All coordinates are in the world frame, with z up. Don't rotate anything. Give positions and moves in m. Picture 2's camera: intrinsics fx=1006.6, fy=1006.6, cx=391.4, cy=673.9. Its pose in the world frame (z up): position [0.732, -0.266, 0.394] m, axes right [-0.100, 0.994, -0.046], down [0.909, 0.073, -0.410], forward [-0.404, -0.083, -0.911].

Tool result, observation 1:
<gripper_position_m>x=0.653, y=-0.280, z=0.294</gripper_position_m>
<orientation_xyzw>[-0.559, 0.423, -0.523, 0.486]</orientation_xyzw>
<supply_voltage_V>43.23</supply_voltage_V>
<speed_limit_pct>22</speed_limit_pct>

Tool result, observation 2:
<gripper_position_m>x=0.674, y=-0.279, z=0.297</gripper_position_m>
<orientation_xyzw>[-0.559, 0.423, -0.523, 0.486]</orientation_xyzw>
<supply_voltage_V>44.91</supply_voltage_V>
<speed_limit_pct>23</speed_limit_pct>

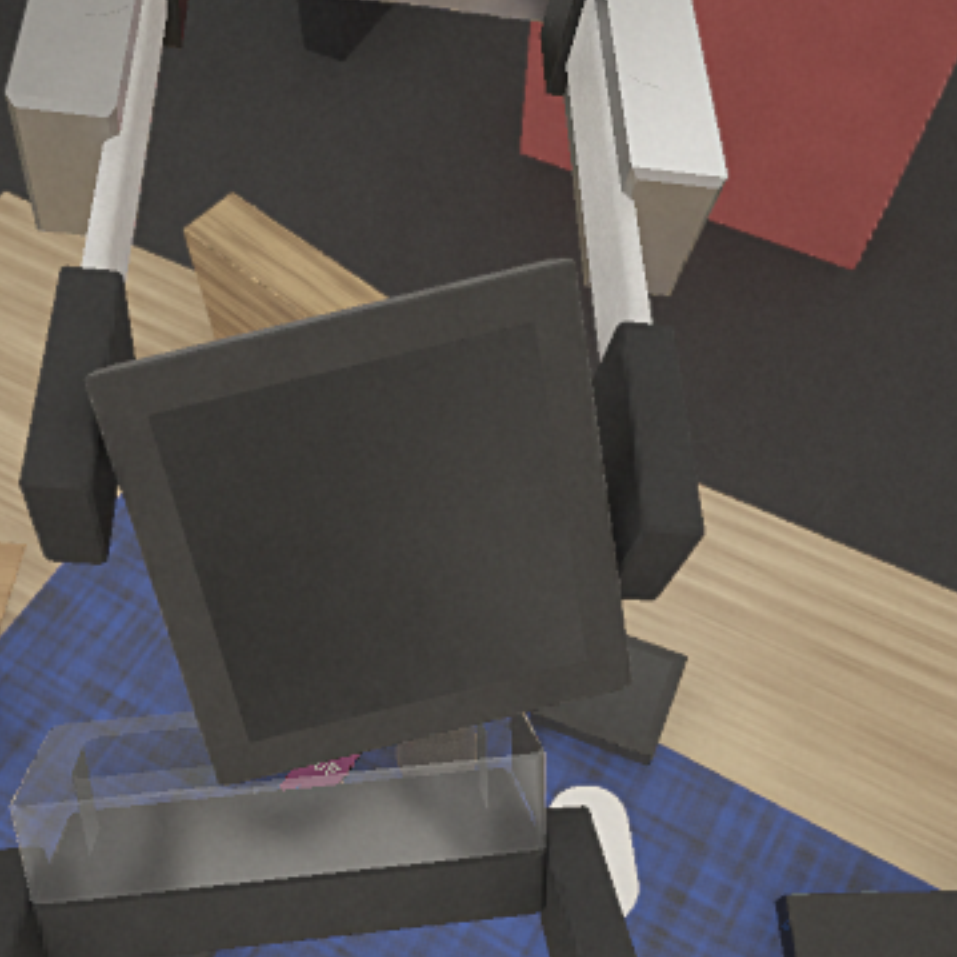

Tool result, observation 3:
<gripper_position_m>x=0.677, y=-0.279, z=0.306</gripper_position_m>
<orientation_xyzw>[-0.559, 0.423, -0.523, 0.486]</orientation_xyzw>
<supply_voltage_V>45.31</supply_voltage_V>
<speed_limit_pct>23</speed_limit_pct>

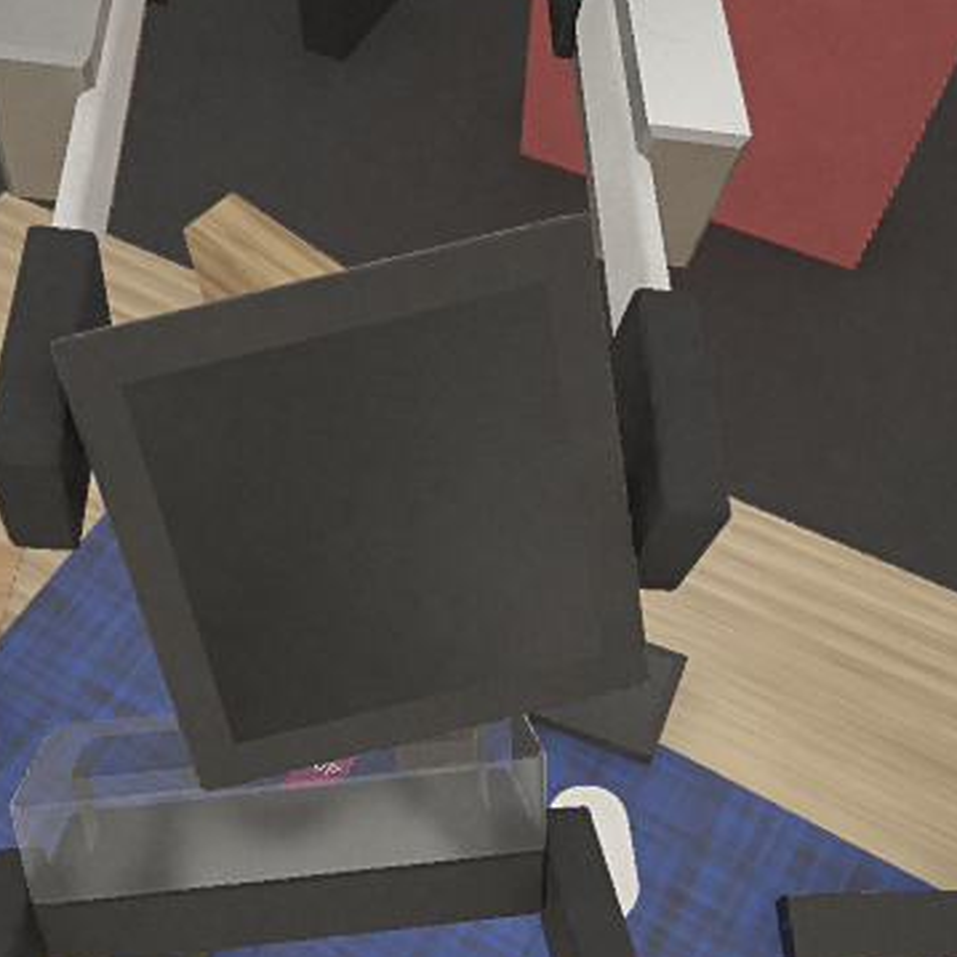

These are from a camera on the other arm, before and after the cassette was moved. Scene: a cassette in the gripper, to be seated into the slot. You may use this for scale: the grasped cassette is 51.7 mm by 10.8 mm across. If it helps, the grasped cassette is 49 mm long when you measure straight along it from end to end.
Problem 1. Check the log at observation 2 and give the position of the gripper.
x=0.674, y=-0.279, z=0.297
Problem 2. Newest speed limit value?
23%
